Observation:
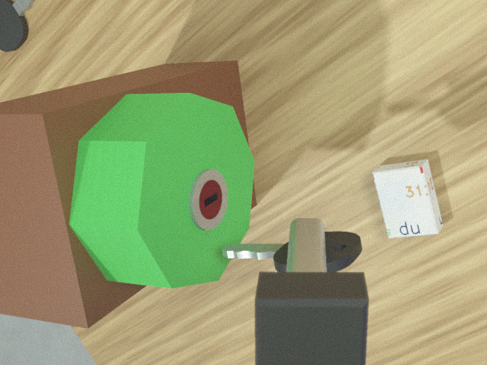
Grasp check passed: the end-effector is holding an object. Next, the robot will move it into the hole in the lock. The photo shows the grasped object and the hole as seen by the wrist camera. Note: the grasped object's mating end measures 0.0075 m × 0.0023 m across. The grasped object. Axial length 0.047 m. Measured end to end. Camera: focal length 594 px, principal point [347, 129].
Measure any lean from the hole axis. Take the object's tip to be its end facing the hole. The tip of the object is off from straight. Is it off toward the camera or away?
away
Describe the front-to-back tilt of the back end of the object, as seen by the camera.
Leaning toward the camera
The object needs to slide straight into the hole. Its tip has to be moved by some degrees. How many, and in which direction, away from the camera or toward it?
2 degrees, toward the camera.
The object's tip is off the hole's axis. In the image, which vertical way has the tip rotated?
Down
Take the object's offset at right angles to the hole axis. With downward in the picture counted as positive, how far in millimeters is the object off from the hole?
+17 mm
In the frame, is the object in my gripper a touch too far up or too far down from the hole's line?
down
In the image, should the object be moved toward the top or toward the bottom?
Top
